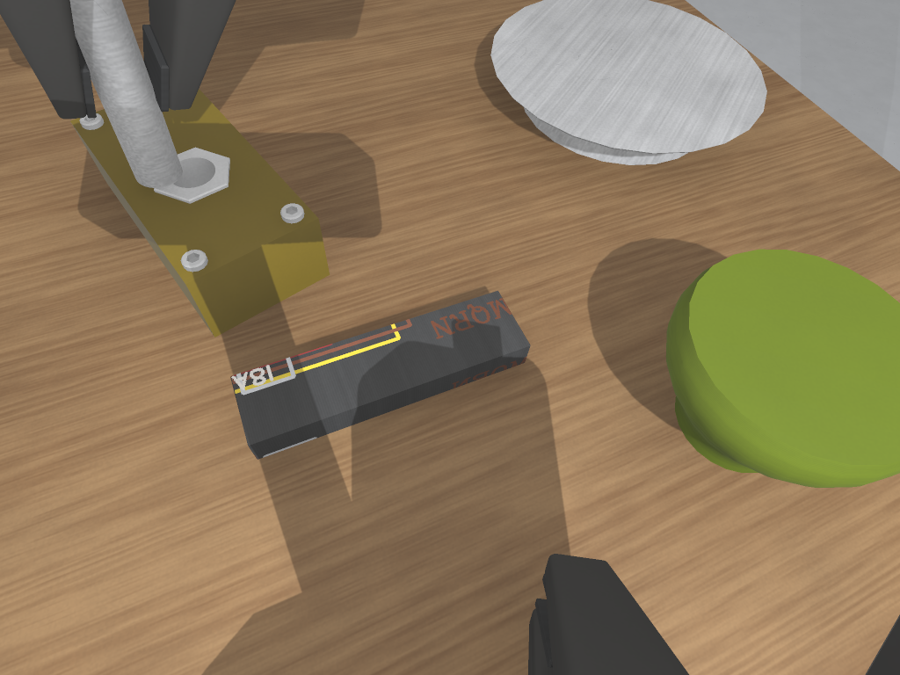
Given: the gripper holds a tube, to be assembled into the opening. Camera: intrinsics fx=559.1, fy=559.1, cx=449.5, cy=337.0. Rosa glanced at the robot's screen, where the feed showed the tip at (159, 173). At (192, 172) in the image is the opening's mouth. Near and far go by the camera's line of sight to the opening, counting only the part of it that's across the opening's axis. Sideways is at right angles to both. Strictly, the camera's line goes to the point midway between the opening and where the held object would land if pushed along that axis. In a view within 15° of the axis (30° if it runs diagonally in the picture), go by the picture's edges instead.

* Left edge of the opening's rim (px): (169, 179)
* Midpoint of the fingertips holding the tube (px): (121, 94)
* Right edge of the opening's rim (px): (214, 165)
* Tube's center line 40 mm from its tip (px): (107, 44)
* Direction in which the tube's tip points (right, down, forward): [-0.10, 0.57, 0.82]

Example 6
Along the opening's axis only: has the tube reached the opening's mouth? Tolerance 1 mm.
Yes
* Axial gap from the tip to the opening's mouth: 0.5 mm
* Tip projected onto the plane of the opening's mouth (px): (159, 174)

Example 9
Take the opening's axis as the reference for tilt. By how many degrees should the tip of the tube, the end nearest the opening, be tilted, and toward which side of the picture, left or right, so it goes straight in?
3° to the right

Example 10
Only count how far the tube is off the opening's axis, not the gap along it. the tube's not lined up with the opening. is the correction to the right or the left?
to the right
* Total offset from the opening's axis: 9.6 mm
